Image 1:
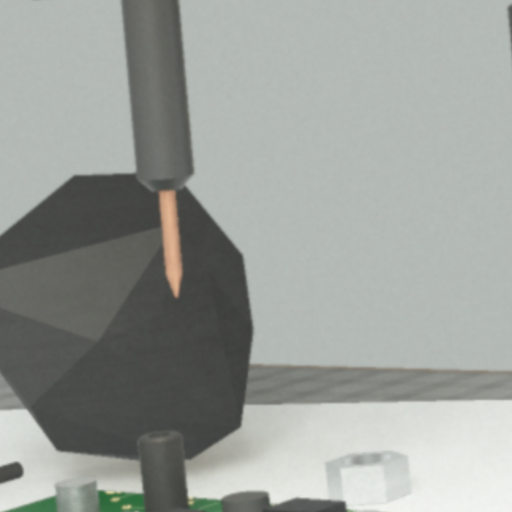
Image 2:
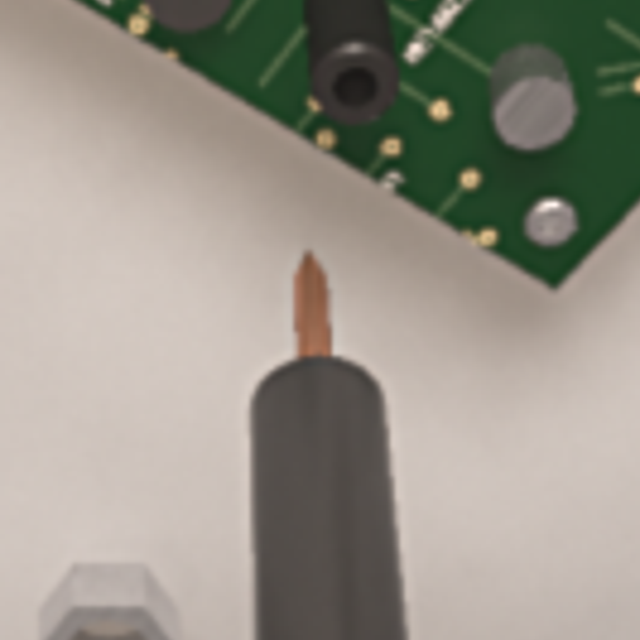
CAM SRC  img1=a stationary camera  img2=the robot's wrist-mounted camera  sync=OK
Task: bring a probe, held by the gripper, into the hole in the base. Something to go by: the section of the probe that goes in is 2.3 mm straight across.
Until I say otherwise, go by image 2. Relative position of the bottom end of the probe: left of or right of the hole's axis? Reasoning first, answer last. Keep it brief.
Tip at (308, 252), hole at (355, 87)
Gap along the axis ≈ 19.9 mm
Pushed straight in, it lands at (294, 96)
Its miss has a component of 61.8 px left
Scale that way ≈ 13.82 px/mm
Offset = 61.8 / 13.82 = 4.5 mm
Answer: left
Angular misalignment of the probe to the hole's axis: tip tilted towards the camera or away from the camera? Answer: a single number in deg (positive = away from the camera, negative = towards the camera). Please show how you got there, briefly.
If it were straight, the probe would be seen about 34° from end-on
It's seen about 32° from end-on
Its rear end leans 34 - 32 = 2° towards the camera, so its tip points away from the camera
Answer: 2
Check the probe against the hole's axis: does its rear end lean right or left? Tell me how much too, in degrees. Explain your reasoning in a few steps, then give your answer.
Tip at (308, 252)
30 mm back along its center line: (325, 541)
If it were straight, that would be at (335, 552)
The difference has a component of 8.5 px left
At about 17.66 px/mm, that's 8.5 / 17.66 = 0.5 mm
Its rear end leans asin(0.5 / 30) = 1° that way, so its tip points right
Answer: left, 1°
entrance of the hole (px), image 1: (159, 434)
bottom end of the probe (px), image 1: (176, 296)
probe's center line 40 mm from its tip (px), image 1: (152, 23)
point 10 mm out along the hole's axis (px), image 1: (152, 367)
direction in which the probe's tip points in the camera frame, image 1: [0.08, 0.99, 0.07]
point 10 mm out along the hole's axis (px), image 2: (365, 162)
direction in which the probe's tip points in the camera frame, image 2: [0.00, -0.69, 0.73]
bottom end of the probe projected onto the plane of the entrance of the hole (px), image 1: (190, 431)
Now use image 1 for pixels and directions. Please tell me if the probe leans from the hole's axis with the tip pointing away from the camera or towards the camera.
away
